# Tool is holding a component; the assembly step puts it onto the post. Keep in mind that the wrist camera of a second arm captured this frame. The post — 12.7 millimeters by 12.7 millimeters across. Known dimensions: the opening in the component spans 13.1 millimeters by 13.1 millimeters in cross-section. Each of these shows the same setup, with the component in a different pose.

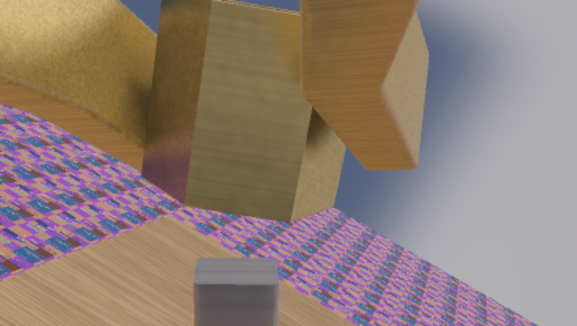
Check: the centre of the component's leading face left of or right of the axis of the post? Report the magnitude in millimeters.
right, 0.1 mm
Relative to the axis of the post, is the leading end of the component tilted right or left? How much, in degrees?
left, 9°
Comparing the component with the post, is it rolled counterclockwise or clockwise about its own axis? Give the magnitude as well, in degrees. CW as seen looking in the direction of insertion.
0°
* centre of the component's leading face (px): (237, 193)
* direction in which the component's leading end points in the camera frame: [-0.16, 0.91, 0.38]

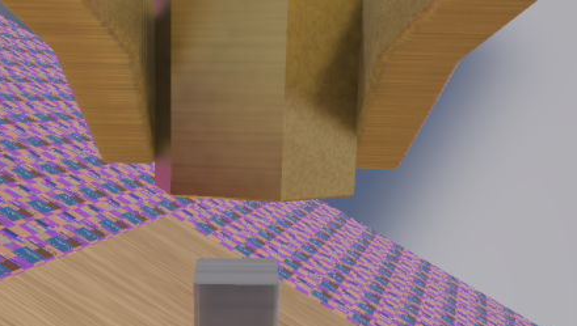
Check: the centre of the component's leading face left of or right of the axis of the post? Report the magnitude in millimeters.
right, 2.0 mm
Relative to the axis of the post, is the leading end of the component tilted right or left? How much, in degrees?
left, 1°
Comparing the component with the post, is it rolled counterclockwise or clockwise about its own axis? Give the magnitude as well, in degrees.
clockwise, 16°
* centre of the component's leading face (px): (250, 191)
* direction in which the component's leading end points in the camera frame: [-0.02, 0.97, 0.25]

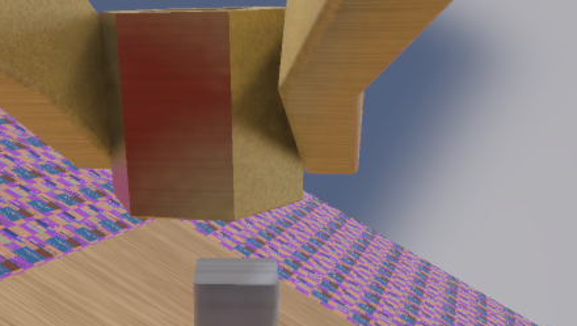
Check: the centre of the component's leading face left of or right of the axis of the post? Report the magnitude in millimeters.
left, 4.6 mm
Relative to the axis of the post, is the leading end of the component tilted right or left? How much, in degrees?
right, 2°
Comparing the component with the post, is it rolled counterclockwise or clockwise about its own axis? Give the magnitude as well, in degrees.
clockwise, 13°
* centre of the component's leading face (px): (205, 198)
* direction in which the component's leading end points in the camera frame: [0.02, 0.92, 0.38]
